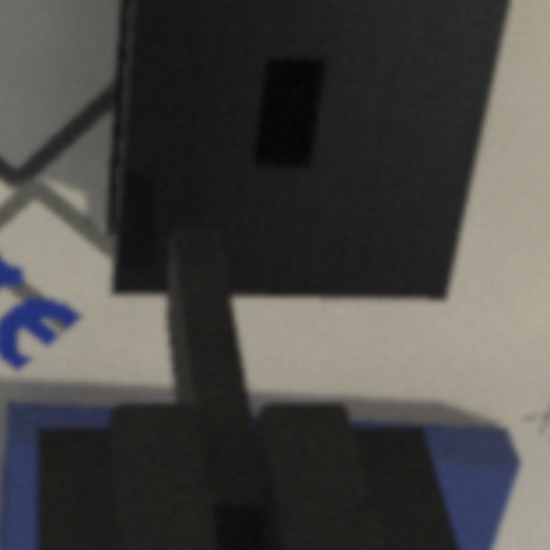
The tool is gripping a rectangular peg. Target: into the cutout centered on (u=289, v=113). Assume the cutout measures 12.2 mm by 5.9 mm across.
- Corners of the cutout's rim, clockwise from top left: (266, 57), (327, 58), (311, 167), (252, 166)
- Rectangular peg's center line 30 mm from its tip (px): (222, 481)
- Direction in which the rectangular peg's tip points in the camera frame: [0.00, -0.59, 0.81]
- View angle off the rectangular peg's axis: 37°
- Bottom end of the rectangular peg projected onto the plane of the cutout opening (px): (187, 246)
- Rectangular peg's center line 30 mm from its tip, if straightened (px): (224, 471)
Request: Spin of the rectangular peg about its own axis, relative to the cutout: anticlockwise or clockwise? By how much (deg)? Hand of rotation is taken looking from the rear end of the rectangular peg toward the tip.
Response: Anticlockwise, 1°
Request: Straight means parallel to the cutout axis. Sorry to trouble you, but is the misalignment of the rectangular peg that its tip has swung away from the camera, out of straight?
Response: No
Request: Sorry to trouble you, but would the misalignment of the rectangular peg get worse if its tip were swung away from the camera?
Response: No
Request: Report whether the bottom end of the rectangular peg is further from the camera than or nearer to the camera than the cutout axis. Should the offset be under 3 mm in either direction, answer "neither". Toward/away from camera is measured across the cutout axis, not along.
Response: Further
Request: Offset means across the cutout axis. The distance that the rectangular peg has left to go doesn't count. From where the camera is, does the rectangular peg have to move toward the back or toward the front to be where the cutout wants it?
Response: front
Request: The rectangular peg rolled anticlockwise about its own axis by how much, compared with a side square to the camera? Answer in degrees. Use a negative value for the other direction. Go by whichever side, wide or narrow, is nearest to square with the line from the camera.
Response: -10
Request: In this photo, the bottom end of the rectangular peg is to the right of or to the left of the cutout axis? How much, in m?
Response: Left, 0.013 m
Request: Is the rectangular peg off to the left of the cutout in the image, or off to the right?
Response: It's off to the left.
